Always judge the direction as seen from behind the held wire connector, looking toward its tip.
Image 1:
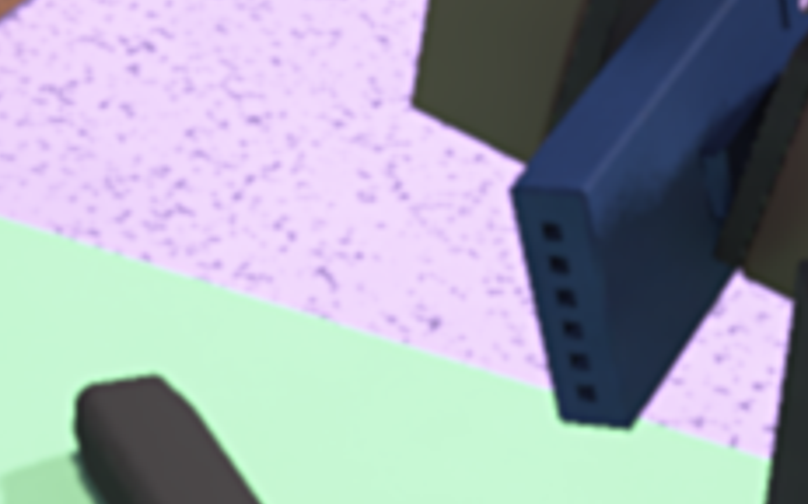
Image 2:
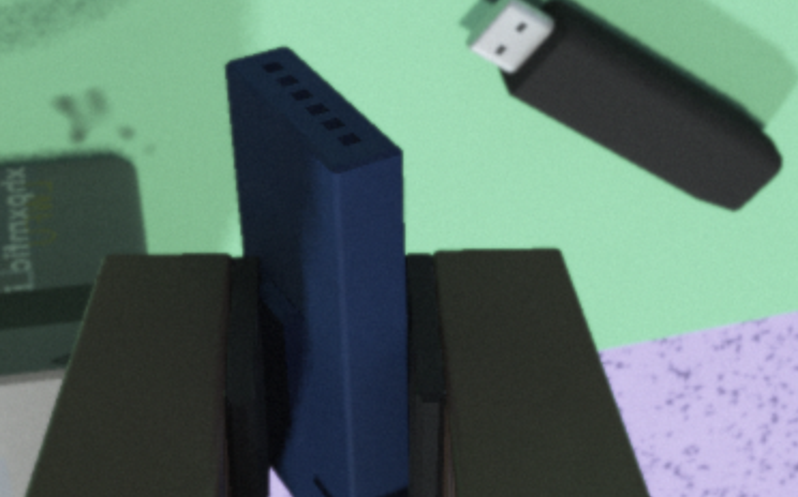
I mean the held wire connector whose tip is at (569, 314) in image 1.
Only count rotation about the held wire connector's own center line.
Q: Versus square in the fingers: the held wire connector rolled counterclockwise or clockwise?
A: clockwise
